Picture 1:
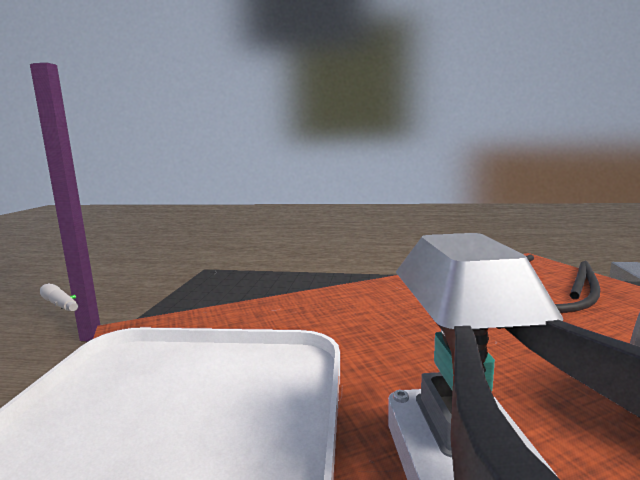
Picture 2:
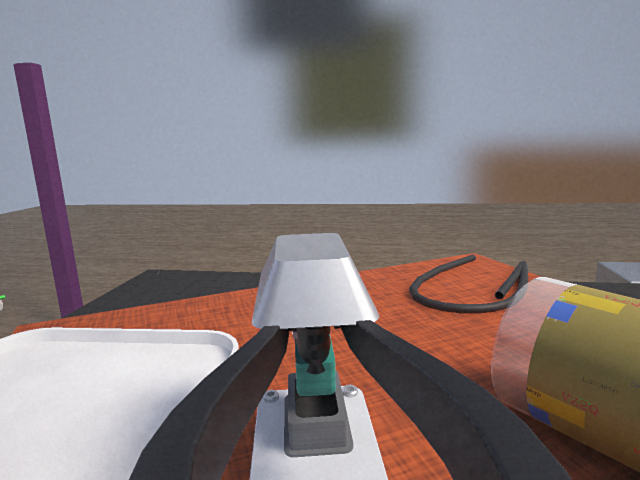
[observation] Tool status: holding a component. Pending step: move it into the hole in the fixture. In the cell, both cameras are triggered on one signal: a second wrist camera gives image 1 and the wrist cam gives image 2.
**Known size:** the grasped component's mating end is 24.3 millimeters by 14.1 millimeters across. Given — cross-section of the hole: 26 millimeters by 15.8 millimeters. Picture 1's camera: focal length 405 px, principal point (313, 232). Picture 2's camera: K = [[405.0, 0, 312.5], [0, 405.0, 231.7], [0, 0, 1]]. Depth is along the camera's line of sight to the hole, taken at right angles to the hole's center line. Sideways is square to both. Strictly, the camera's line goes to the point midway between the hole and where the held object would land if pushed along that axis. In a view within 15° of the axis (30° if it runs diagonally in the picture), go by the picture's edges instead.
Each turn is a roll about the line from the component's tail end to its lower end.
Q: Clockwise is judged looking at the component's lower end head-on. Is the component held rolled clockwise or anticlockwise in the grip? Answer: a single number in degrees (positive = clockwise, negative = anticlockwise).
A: 0
